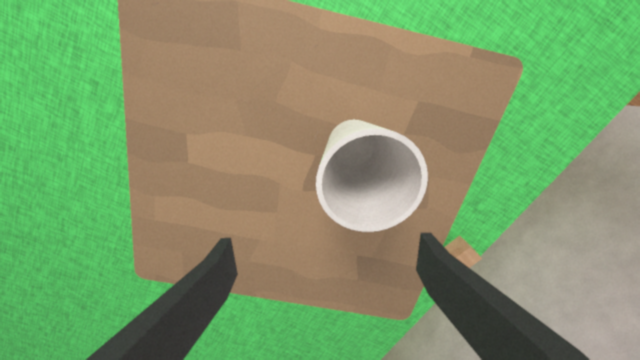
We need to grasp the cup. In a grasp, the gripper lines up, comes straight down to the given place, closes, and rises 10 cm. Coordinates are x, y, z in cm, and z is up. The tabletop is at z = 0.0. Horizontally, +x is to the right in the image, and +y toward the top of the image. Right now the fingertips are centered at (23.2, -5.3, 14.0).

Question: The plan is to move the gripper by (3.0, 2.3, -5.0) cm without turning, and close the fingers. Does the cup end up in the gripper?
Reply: Yes.

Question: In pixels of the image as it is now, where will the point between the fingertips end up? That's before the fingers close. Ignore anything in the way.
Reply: (368, 178)

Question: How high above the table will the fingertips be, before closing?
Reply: 8.9 cm

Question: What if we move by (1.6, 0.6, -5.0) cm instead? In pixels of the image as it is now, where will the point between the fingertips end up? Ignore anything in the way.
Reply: (348, 202)

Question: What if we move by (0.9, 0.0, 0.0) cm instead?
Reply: (342, 254)

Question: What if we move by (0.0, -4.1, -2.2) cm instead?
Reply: (324, 284)
